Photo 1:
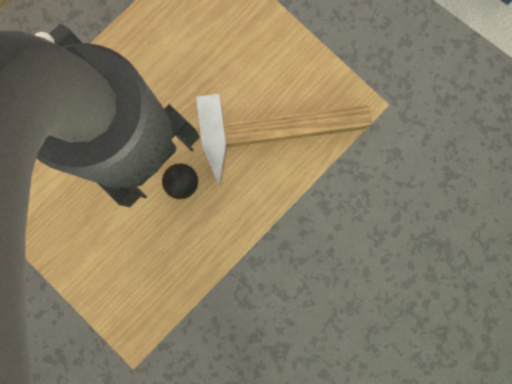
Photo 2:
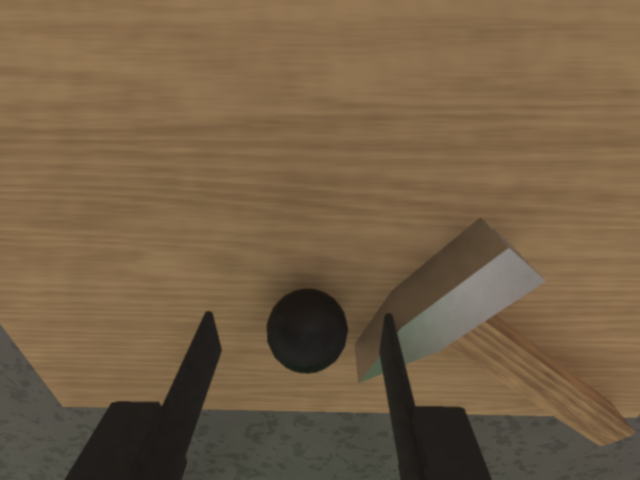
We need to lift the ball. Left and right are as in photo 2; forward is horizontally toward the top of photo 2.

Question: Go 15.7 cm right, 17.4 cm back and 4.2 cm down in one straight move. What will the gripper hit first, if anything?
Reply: The ball
